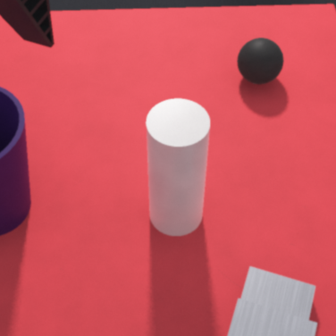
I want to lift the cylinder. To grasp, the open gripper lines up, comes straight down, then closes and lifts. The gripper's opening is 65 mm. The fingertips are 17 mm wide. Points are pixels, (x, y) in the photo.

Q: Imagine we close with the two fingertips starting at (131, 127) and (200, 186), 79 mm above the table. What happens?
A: It's held firmly, and lifts cleanly.
